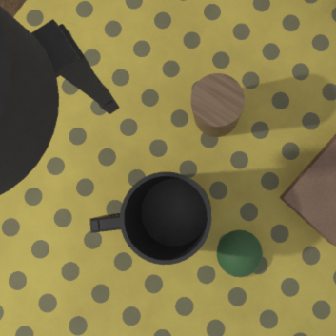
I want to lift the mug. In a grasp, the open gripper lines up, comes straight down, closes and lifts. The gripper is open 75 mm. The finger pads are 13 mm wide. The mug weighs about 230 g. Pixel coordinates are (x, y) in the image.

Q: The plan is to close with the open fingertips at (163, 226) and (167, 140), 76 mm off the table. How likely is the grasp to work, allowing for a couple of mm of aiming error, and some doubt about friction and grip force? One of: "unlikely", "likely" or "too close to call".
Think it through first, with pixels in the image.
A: Way in: clear.
The fingers overlap it by 27 mm from their tips.
Width at the pads: 5 mm
Once gripped, the pads press on it about 10° from head-on.
Weight: about 230 g
Center of mass: (164, 214), 36 mm horizontally from the middle of where it's gripped
The pads can hold that.
Answer: likely
